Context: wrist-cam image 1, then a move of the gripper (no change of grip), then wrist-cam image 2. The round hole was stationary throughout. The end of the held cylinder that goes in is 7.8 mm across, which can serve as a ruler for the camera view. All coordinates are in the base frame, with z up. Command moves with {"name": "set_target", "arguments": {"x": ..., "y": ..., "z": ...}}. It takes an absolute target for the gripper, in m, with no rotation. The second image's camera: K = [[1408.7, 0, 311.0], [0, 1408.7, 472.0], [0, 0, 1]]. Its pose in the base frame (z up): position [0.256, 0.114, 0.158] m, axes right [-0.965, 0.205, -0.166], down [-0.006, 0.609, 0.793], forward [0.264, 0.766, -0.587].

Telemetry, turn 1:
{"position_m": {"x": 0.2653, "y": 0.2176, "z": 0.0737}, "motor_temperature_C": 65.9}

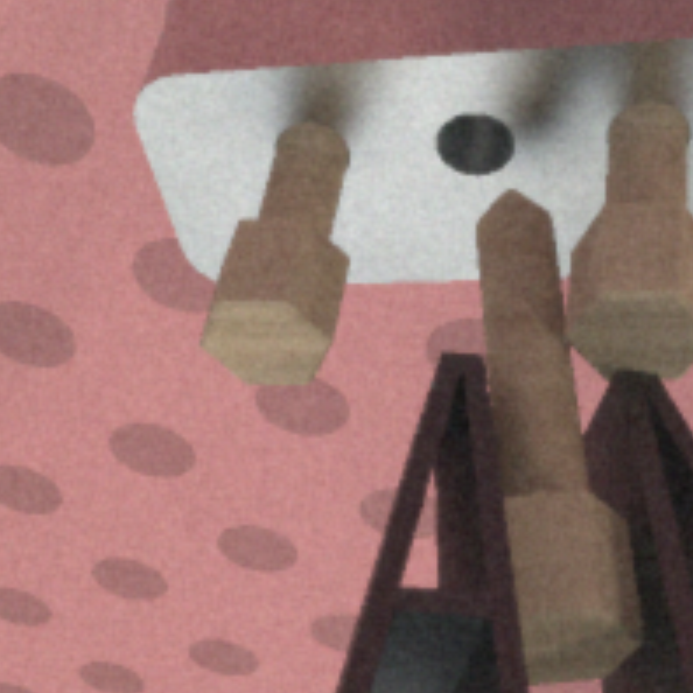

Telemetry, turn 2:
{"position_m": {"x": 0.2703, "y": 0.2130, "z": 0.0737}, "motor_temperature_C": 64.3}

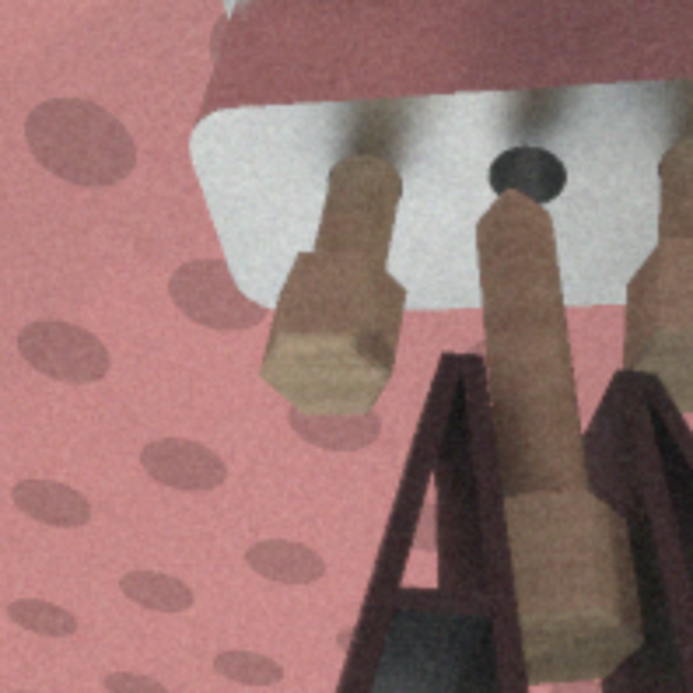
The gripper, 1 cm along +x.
{"name": "set_target", "arguments": {"x": 0.2803, "y": 0.2130, "z": 0.0737}}
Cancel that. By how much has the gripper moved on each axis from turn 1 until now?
{"x": 0.0050, "y": -0.0046, "z": 0.0000}
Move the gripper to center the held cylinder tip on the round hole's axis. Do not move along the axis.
{"name": "set_target", "arguments": {"x": 0.2691, "y": 0.2148, "z": 0.0737}}
